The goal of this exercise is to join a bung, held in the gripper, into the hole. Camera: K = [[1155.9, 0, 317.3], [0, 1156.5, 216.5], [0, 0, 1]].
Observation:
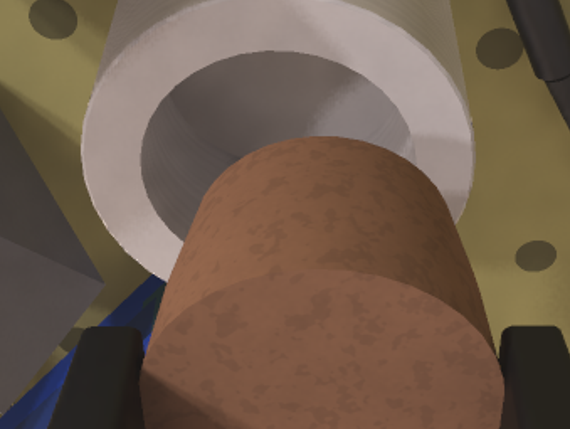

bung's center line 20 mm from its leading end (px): (321, 381)
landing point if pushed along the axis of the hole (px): (323, 169)

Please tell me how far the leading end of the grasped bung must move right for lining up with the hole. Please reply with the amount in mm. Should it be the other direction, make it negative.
-5.1

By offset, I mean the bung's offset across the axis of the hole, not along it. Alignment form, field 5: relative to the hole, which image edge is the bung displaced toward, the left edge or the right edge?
Right edge
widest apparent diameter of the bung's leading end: 259 px
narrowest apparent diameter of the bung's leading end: 200 px
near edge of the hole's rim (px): (279, 50)
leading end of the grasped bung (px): (323, 243)
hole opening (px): (278, 170)
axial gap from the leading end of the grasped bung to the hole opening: 13.4 mm
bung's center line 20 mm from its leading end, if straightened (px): (324, 381)

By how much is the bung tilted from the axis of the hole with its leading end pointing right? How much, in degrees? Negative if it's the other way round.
0.7

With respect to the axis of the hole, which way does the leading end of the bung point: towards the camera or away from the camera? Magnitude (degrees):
0.0°
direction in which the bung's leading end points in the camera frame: [0.01, -0.62, 0.78]
